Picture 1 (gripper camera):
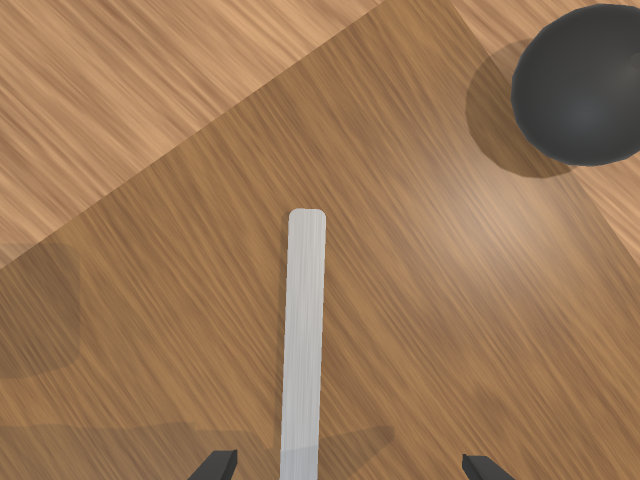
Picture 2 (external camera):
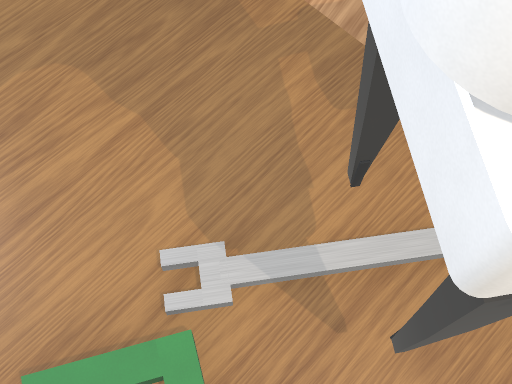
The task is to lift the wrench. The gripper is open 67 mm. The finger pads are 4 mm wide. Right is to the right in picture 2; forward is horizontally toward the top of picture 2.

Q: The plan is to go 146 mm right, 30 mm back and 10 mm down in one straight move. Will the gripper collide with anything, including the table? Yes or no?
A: Yes
